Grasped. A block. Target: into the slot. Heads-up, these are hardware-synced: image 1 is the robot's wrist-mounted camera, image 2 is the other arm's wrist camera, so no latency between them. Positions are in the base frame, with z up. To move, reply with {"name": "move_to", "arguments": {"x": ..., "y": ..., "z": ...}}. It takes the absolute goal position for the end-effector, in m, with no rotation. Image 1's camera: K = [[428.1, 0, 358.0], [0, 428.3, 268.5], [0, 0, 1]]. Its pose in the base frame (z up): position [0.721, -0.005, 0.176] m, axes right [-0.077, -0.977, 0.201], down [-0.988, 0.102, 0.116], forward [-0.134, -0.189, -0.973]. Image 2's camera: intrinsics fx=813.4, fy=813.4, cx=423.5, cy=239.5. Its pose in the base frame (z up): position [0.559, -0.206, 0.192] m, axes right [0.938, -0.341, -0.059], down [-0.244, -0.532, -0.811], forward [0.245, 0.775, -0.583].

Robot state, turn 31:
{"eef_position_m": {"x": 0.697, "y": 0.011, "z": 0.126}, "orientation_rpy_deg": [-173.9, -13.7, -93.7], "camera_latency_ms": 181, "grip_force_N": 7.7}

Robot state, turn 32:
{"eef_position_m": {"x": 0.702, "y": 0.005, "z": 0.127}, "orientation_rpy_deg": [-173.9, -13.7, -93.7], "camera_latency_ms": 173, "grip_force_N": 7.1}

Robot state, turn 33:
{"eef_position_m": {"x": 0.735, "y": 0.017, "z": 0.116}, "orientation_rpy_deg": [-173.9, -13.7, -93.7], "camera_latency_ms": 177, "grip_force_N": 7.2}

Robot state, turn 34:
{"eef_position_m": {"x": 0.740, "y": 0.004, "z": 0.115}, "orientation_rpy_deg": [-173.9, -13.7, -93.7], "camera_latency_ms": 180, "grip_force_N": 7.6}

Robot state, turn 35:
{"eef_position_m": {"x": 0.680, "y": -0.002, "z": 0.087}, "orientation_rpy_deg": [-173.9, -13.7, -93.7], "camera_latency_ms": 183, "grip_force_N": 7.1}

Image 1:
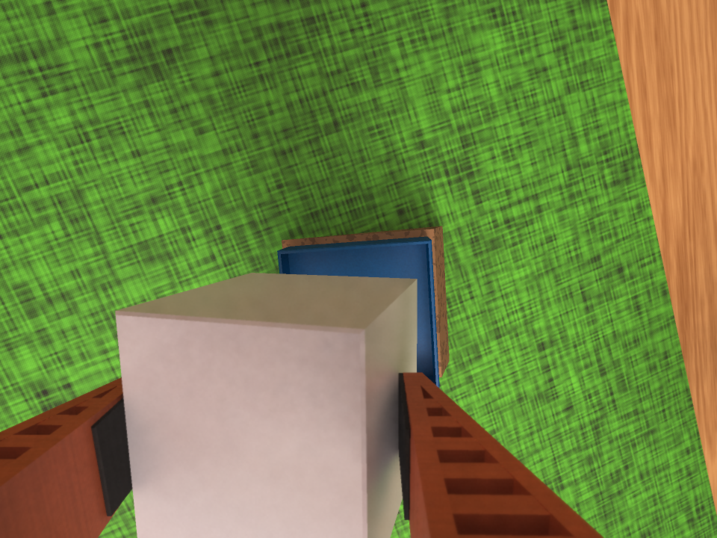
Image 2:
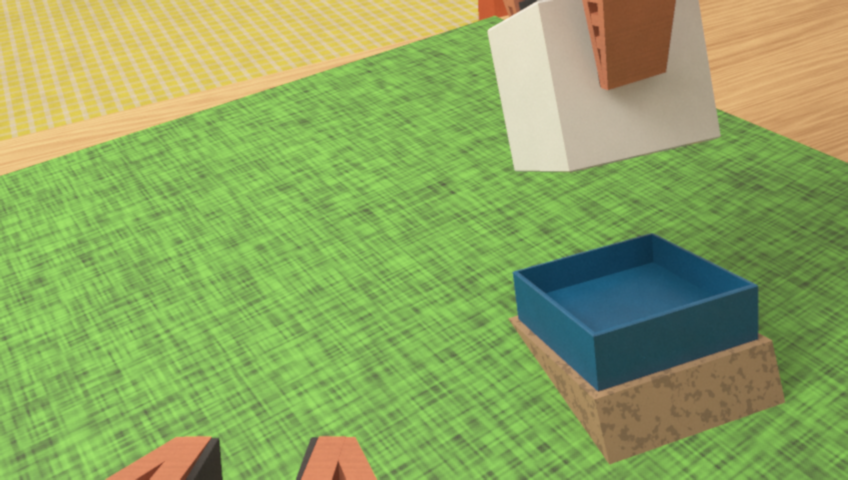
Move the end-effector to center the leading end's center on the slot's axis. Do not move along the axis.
{"name": "move_to", "arguments": {"x": 0.680, "y": -0.006, "z": 0.088}}
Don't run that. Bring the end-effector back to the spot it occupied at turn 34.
{"name": "move_to", "arguments": {"x": 0.740, "y": 0.004, "z": 0.115}}
